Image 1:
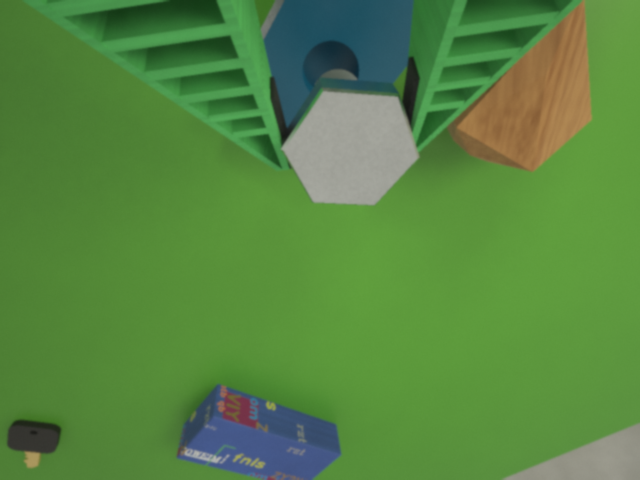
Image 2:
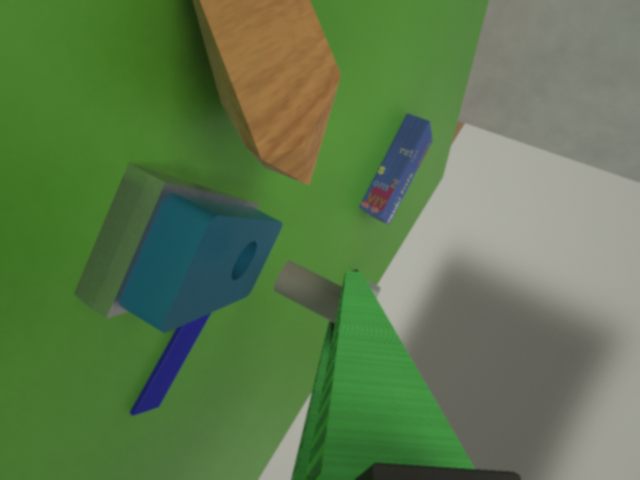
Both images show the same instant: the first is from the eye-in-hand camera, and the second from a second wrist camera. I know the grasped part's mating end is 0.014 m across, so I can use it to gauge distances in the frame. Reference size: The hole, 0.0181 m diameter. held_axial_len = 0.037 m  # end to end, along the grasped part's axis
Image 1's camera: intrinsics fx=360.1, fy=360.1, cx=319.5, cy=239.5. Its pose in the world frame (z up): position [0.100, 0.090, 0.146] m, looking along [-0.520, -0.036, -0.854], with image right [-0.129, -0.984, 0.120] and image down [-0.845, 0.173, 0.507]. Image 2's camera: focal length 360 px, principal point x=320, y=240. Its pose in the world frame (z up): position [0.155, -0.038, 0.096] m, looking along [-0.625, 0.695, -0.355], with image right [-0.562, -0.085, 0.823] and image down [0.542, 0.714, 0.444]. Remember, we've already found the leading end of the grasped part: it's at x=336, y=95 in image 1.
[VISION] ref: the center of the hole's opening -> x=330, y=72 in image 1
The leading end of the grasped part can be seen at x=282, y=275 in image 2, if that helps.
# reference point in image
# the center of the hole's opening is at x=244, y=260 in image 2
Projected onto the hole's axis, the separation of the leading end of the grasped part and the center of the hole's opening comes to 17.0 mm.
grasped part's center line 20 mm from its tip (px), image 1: x=343, y=122
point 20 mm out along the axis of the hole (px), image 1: x=332, y=93
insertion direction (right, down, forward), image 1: [-0.01, -0.64, 0.76]
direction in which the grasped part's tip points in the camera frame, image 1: [-0.04, -0.63, 0.77]
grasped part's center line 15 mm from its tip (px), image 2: x=315, y=292
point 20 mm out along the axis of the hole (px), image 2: x=286, y=283
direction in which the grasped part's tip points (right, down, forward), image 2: [-0.88, -0.43, 0.20]
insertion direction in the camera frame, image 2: [-0.88, -0.45, 0.16]
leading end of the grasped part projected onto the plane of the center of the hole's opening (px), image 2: x=247, y=256
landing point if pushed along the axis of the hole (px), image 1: x=334, y=77
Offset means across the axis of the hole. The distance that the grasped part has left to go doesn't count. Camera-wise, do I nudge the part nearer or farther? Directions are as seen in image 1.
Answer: nearer
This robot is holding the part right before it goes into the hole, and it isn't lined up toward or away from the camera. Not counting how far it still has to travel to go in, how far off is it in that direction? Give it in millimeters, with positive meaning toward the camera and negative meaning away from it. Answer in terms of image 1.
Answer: -1.7 mm
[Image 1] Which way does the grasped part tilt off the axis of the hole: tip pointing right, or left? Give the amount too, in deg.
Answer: left, 2.2 degrees
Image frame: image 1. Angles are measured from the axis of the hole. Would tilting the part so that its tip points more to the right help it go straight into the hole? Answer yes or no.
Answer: yes
